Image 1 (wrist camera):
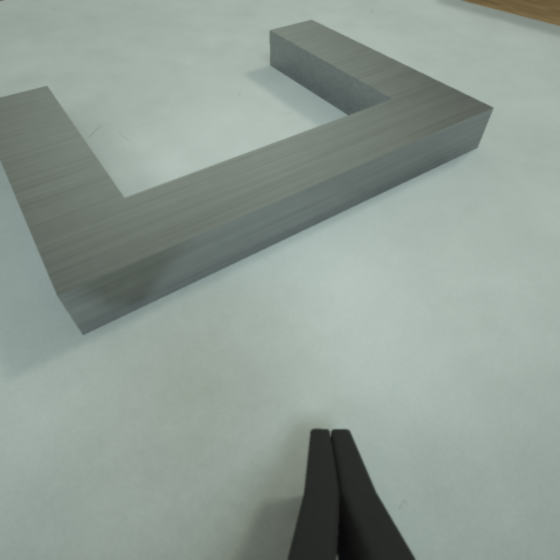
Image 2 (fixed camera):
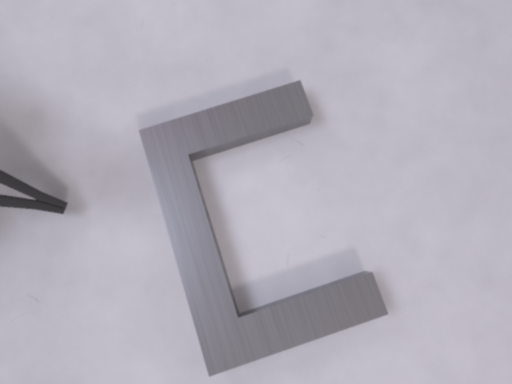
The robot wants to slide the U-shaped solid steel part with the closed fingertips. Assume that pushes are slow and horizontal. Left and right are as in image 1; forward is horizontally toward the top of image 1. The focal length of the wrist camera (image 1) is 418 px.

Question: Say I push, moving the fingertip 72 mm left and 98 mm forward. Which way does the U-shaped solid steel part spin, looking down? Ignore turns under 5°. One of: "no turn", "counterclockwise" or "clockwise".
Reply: clockwise
